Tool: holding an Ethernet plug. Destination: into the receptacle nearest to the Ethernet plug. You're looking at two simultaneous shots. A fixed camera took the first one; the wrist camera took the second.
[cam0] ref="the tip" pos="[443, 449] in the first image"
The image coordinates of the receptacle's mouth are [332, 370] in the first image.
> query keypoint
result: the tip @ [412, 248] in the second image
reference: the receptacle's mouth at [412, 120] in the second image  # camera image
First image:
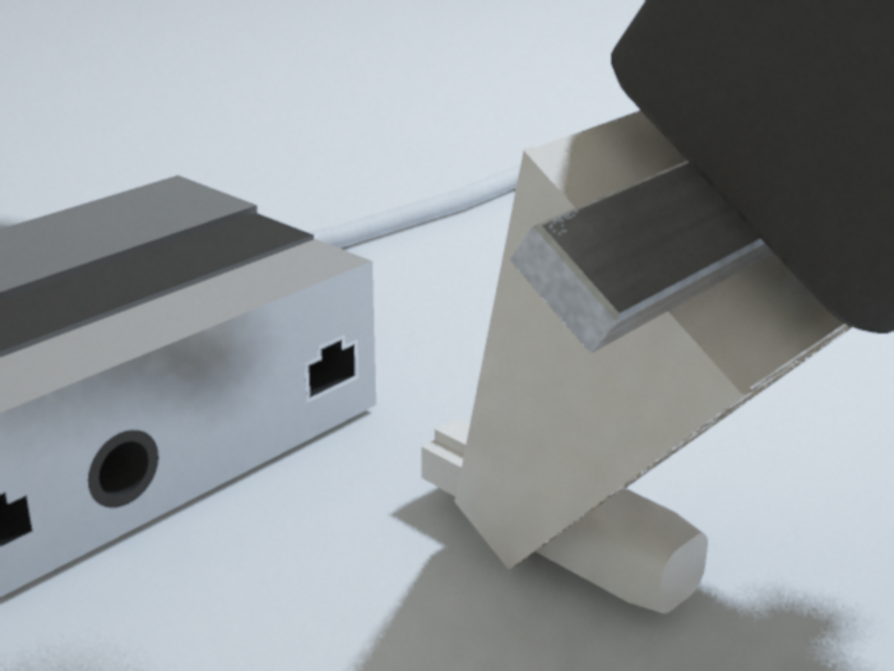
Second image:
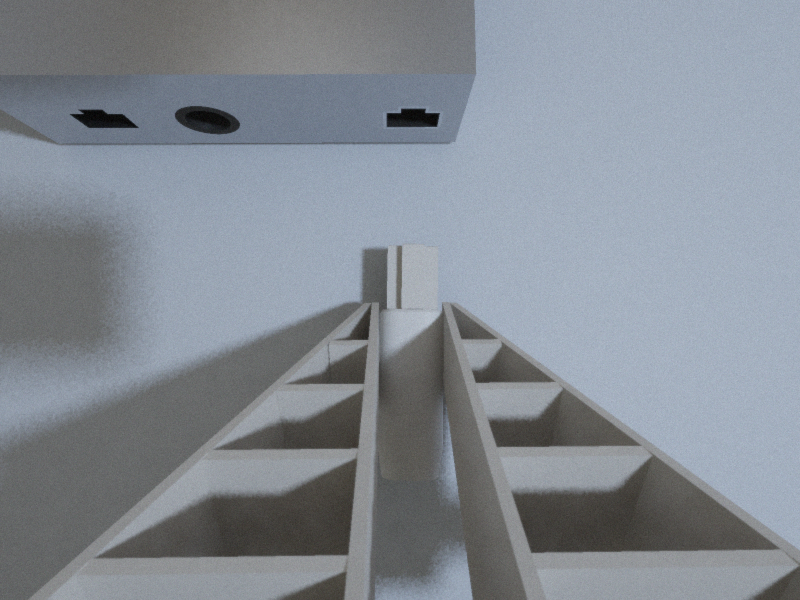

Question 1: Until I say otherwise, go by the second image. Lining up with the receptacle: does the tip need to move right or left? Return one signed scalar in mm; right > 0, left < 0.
+0.4

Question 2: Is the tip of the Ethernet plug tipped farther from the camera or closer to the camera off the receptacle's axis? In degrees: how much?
0°

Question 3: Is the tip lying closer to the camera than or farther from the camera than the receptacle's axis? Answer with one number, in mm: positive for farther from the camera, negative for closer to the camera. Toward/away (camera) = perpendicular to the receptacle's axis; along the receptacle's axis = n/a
+5.4

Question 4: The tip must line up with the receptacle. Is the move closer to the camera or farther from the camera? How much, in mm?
5.4 mm closer

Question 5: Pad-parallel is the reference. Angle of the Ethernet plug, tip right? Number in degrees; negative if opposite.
+1

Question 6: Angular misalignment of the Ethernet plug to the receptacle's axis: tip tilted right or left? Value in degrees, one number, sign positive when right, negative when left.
+1

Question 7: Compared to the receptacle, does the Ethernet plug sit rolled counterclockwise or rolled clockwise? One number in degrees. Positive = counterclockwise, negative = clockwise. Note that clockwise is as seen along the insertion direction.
0
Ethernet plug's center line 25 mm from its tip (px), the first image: [550, 504]
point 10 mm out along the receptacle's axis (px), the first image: [368, 387]
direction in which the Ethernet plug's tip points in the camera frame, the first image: [-0.72, -0.31, 0.61]
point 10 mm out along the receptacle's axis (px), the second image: [413, 161]
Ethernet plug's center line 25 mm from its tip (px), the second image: [410, 353]
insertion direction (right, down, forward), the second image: [-0.01, -1.00, 0.09]
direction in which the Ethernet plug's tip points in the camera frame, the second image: [0.02, -1.00, 0.09]
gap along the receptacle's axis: 29.1 mm
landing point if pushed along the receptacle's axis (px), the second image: [411, 130]
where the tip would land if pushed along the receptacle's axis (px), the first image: [332, 395]

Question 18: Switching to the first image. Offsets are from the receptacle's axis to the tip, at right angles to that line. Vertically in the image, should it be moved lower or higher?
Higher

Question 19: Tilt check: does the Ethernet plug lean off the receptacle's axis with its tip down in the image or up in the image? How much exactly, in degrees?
1° up

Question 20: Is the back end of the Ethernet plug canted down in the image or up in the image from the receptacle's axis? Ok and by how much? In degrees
1° down
